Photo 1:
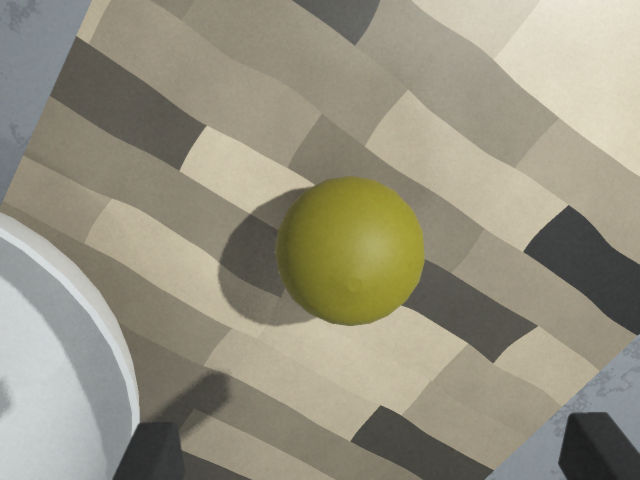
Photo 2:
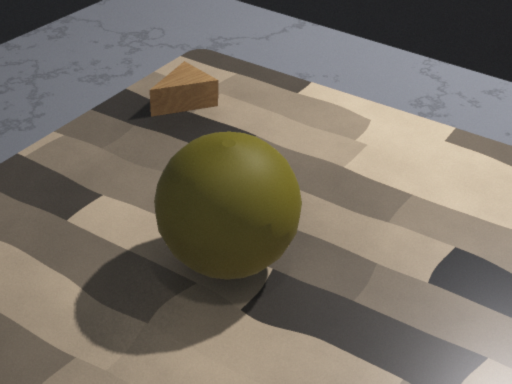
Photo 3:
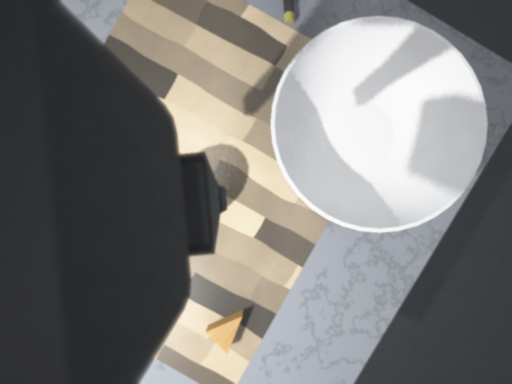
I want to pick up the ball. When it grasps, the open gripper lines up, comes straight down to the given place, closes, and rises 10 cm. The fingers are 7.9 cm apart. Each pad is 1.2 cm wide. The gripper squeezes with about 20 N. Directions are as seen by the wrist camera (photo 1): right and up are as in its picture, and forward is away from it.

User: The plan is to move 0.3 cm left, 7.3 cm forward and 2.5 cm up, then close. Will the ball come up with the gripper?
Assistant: No

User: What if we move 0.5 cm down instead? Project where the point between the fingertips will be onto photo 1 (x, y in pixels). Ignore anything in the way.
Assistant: (372, 467)

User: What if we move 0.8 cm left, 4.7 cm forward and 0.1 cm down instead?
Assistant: (330, 382)

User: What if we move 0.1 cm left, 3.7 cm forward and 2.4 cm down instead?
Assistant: (354, 472)

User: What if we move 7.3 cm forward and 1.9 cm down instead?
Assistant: (350, 411)

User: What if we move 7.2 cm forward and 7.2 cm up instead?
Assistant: (350, 157)
